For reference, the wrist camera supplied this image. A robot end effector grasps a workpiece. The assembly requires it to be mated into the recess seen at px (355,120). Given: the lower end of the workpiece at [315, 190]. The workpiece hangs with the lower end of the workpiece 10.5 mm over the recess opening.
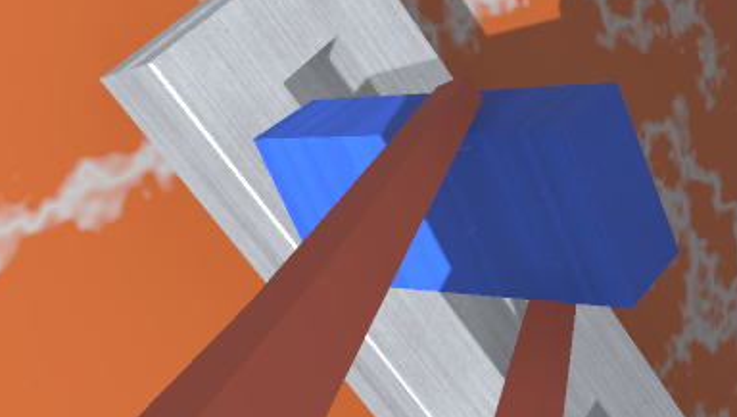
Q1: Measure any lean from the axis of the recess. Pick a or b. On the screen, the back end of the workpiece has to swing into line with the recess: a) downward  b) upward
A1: b
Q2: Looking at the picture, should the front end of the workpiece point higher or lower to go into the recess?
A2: lower
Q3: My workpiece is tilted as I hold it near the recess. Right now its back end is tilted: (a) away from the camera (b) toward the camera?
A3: a
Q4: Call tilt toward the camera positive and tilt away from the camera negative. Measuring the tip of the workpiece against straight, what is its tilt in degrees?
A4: +3°
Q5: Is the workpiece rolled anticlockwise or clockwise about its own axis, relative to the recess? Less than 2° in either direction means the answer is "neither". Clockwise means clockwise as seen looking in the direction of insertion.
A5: clockwise
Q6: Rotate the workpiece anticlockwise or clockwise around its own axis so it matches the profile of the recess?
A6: anticlockwise
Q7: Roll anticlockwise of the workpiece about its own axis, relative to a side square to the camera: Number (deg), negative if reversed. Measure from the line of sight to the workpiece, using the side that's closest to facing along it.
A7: 34
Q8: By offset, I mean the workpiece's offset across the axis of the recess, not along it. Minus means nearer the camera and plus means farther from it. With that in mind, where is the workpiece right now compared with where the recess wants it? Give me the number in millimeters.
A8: -15.7 mm
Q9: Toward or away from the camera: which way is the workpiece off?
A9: Toward the camera
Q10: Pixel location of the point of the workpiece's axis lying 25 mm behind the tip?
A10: [432, 191]
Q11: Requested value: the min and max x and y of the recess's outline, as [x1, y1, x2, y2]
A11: [282, 35, 422, 205]
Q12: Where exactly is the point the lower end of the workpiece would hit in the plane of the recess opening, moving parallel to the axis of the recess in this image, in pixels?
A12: [277, 195]
